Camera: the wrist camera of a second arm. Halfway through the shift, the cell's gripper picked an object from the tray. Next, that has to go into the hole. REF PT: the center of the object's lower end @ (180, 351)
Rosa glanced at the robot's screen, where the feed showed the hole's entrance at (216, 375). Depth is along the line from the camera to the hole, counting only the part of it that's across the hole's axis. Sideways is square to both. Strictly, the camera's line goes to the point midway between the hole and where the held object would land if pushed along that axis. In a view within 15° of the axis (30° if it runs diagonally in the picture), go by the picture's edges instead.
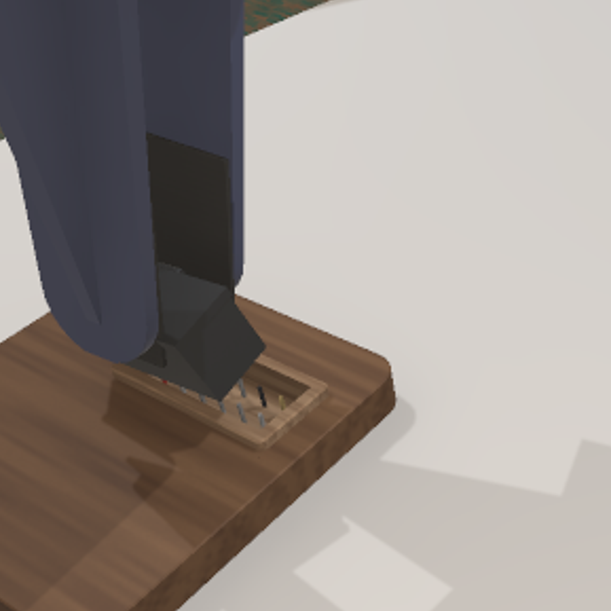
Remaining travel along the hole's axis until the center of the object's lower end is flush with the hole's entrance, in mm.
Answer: 6.5 mm

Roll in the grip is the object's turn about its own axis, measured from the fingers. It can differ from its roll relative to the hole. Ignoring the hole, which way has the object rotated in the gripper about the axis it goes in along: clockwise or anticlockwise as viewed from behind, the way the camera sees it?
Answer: clockwise

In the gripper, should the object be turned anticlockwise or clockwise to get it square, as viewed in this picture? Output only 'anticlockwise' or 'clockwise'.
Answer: anticlockwise

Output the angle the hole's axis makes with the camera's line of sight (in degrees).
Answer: 52 deg

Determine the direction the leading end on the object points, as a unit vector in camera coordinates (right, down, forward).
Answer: [0.29, 0.60, 0.75]

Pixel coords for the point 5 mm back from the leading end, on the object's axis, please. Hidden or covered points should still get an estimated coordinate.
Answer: (167, 335)

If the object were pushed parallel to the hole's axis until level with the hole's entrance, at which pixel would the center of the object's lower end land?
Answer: (189, 376)

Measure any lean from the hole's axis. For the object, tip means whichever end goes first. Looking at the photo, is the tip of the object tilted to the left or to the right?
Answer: To the right.

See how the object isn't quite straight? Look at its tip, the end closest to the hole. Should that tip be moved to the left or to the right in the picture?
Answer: Left

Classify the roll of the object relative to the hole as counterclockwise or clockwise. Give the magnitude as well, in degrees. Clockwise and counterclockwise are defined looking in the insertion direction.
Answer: 0 deg

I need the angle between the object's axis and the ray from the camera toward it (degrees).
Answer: 54 deg

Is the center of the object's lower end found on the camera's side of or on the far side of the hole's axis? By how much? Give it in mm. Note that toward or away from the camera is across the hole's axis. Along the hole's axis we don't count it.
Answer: far side, 2.3 mm

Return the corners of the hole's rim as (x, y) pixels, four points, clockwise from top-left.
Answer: (125, 363), (178, 326), (311, 386), (259, 430)

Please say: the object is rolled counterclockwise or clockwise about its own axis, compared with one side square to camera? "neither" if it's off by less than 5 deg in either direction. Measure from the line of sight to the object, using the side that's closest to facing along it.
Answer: counterclockwise
